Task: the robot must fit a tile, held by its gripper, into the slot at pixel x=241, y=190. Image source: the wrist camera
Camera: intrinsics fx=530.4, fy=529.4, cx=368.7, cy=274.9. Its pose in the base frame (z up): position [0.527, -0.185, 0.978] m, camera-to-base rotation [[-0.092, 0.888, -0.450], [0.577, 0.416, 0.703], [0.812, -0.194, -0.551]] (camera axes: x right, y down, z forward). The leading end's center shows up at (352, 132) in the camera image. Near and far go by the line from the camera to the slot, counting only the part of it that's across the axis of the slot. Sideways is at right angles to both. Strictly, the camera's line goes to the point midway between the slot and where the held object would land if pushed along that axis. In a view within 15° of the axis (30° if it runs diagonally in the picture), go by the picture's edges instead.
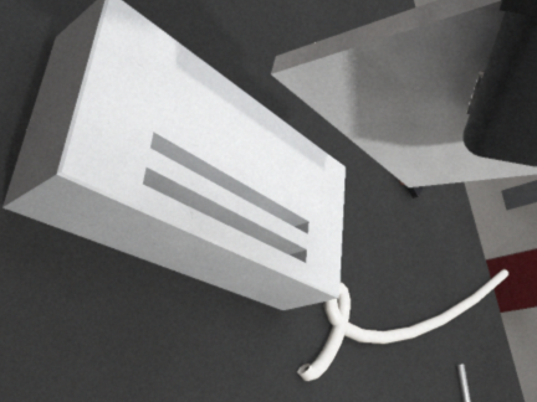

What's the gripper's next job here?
Tilt the tile's rear end 9 deg up in the image and 8 deg away from the camera, pivoting on its leading end. Move the tile 3.2 mm down in the image and 9.3 mm towards the camera. Then push it straight in.

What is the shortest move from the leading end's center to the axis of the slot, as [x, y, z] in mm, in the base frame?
[9.2, -3.6, 0.0]

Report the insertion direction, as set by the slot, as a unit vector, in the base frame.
[0.00, 0.00, -1.00]

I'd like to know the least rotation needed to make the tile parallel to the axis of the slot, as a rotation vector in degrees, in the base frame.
[2, -12, 0]

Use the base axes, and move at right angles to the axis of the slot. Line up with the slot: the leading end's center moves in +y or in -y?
-y

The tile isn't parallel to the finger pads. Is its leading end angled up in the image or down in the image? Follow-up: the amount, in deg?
0 deg
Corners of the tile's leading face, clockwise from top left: (275, 56), (411, 173), (408, 187), (270, 74)
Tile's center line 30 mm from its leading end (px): (437, 115)
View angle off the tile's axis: 52 deg
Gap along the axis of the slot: 43.2 mm
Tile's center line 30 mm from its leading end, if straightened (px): (438, 94)
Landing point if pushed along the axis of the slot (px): (254, 174)
